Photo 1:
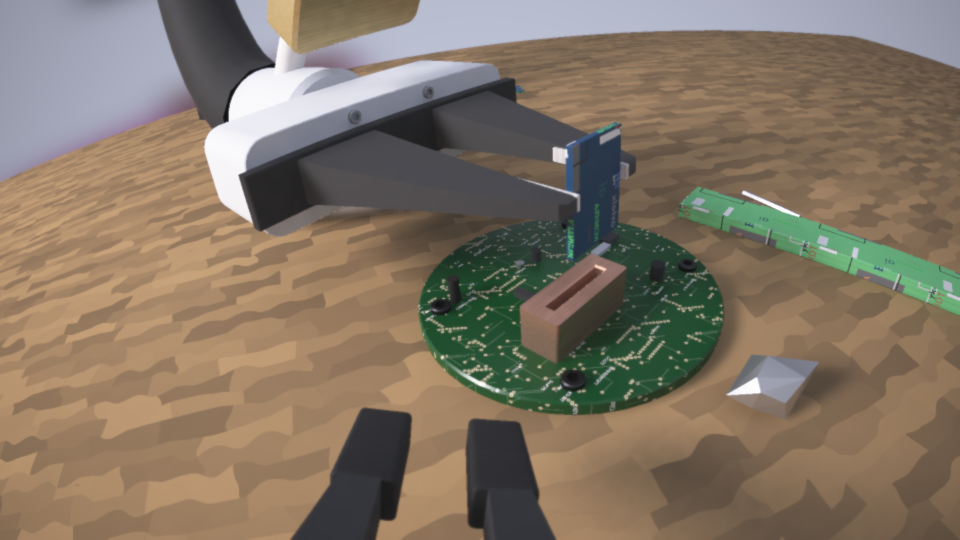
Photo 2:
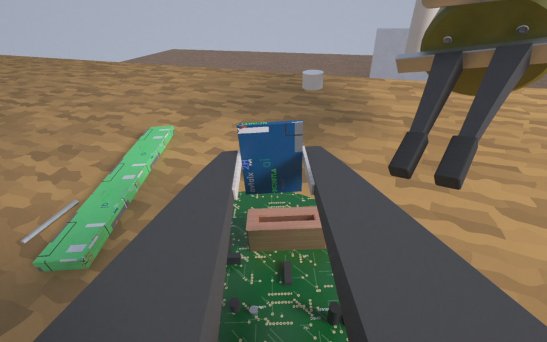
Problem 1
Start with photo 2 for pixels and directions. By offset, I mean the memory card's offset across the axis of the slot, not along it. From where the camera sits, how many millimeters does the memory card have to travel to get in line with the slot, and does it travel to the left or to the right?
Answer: 5.0 mm, to the right
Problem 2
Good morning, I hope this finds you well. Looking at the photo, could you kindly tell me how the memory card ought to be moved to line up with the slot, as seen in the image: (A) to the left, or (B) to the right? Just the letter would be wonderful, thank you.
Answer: B
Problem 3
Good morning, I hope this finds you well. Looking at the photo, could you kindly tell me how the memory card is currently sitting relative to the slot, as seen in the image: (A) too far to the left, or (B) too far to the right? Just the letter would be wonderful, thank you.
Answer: A
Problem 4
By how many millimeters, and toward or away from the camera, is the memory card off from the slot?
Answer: 2.4 mm away from the camera.
